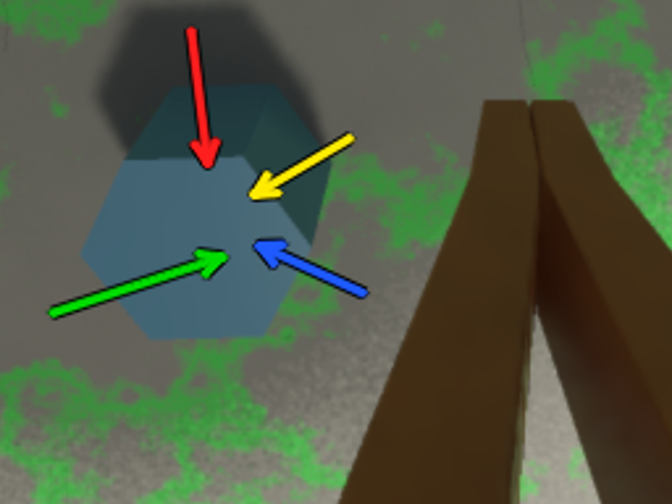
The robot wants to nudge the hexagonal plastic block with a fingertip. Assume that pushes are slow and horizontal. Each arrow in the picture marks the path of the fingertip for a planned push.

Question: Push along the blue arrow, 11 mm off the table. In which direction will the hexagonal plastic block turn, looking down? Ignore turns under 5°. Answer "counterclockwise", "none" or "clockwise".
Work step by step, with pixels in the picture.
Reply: The push goes from [363, 293] to [259, 245].
In the picture, it goes mostly left.
The center of mass is at [215, 205]. Projected to the push's height, it's at [223, 186].
The push's line passes below the center of mass.
Pushing left, below the center of mass, turns it clockwise.
Answer: clockwise
